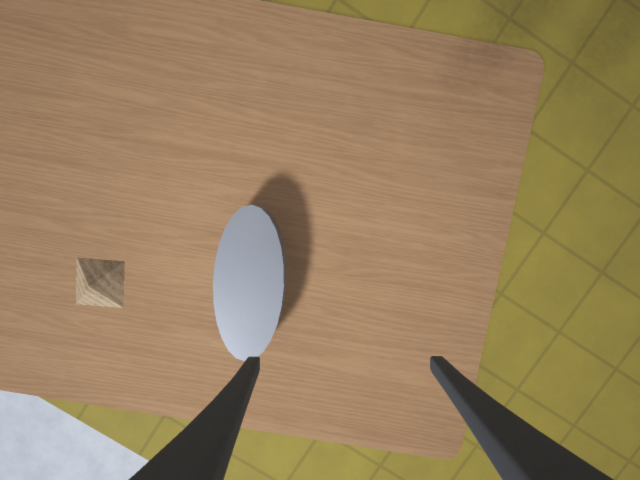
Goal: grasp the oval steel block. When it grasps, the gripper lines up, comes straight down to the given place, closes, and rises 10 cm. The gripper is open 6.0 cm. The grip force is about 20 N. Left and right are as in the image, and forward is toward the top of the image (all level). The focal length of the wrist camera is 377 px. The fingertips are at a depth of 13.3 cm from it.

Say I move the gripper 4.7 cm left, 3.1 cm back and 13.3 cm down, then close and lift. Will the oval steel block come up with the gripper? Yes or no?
No
